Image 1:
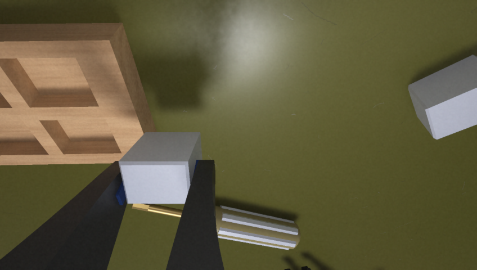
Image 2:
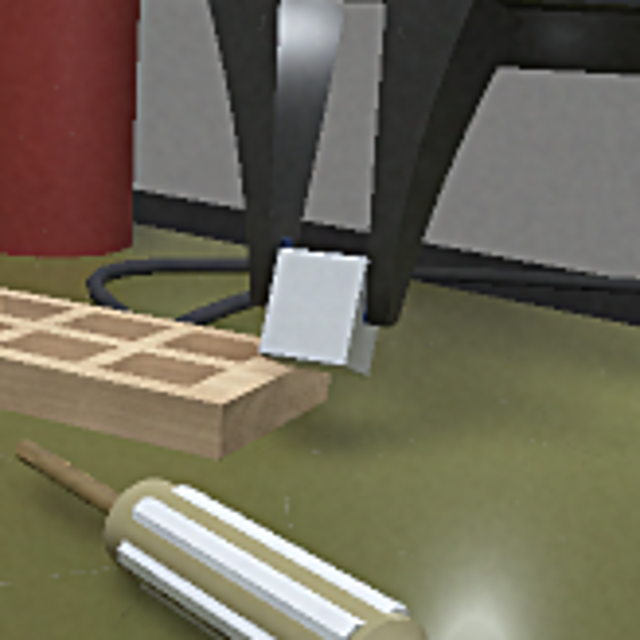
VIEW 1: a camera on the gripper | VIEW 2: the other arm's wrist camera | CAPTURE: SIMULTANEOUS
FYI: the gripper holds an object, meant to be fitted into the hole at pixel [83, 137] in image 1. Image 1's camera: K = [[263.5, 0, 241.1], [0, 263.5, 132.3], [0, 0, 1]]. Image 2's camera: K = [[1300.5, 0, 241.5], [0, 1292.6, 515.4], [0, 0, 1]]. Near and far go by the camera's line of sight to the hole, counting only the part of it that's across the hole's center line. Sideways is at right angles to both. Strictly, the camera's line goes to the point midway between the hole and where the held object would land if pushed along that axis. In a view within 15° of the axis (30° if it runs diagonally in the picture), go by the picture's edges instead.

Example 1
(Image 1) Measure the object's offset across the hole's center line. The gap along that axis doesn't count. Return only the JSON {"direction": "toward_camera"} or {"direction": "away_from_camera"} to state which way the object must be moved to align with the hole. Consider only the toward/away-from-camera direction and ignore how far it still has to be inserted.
{"direction": "away_from_camera"}
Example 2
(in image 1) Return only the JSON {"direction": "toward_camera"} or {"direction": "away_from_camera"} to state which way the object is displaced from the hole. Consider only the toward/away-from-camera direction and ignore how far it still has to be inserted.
{"direction": "toward_camera"}
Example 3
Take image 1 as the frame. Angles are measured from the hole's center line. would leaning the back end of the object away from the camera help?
yes
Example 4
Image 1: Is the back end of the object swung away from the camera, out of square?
No
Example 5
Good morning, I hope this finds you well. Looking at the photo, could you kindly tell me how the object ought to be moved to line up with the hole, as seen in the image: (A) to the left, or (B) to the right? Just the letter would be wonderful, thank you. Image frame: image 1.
A
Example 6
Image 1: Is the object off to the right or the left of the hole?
It's off to the right.
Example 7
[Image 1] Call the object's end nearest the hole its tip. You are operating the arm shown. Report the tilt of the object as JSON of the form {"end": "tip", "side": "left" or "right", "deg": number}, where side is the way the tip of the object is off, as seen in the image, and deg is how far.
{"end": "tip", "side": "right", "deg": 12}
